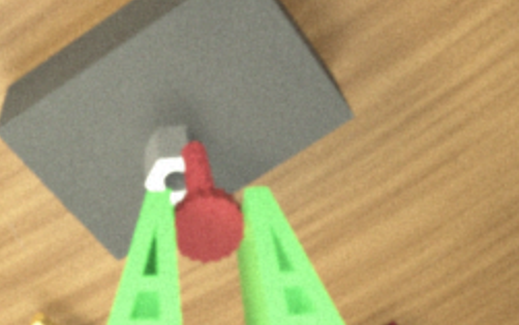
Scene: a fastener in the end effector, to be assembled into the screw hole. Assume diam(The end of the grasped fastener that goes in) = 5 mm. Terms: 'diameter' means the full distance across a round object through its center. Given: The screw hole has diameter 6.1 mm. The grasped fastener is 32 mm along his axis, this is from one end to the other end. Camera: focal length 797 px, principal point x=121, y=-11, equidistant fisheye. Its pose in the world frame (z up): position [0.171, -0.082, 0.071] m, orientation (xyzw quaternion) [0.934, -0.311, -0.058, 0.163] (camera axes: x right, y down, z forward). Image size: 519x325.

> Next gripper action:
Swing the fastener's tail end 9 degrees away from the viewer, pivoting on its tip. Move the fastener 0.4 cm to the left and 1.4 cm away from the viewer. Then slide it straight in.

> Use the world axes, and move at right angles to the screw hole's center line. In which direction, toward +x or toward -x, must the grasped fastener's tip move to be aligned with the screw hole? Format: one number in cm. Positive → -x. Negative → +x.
1.0

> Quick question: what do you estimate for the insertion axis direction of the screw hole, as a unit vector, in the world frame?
[0.00, 0.00, -1.00]

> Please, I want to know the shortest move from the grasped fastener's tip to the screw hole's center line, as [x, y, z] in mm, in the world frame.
[-10.5, -10.1, 0.0]

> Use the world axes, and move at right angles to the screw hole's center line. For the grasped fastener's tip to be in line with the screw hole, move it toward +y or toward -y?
-y
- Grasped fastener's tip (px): x=193, y=152
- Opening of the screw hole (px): x=176, y=181
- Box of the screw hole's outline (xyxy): [162, 169, 190, 193]
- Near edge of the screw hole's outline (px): x=174, y=169
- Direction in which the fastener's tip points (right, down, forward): [0.01, -0.19, 0.98]
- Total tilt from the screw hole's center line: 9 degrees
